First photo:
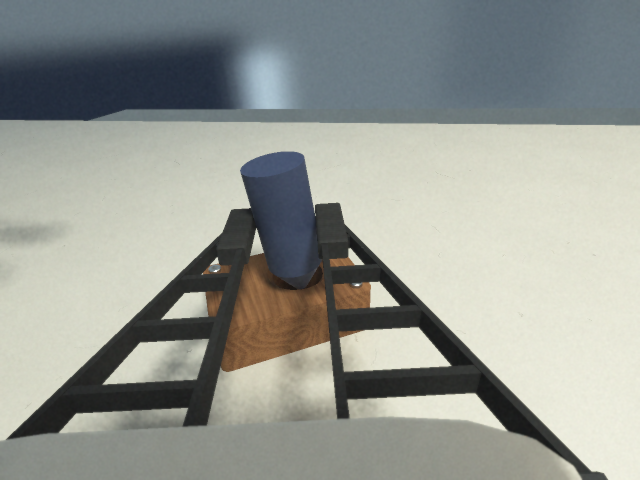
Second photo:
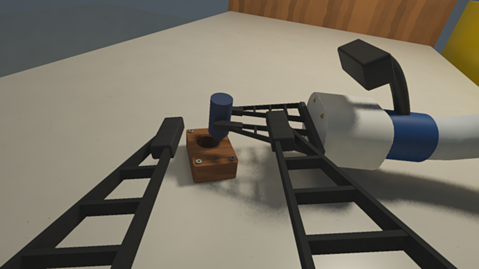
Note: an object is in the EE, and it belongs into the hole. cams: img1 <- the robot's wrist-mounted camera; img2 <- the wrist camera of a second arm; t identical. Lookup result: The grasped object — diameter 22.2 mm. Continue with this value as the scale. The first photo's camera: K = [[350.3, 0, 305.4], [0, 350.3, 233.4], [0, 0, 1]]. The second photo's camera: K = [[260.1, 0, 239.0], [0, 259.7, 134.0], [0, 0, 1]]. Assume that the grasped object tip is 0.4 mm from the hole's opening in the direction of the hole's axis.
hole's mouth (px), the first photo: (297, 270)
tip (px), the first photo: (301, 285)
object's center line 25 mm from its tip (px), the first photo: (289, 235)
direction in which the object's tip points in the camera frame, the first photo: [0.17, 0.84, 0.52]
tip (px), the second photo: (217, 140)
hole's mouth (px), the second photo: (207, 140)
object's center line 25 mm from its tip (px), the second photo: (219, 122)
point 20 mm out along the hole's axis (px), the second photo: (208, 125)
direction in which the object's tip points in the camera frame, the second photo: [-0.13, 0.76, 0.64]
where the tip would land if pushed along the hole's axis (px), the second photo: (217, 140)
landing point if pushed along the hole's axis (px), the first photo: (301, 285)
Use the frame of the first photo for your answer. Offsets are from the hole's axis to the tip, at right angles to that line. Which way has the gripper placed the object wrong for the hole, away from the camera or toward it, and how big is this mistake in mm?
Toward the camera, 11 mm.
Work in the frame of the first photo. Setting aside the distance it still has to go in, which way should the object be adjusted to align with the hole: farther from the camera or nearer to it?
Farther
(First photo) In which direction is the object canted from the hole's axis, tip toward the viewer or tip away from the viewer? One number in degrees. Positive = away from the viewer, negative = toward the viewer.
1
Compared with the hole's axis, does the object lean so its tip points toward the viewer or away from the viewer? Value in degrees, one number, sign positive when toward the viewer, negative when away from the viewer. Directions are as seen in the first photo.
-1
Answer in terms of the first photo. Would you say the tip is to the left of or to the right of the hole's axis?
right
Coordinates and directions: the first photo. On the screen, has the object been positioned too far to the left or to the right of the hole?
It has been positioned too far to the right.
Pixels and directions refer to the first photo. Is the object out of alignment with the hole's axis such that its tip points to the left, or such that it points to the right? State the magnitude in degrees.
6° right
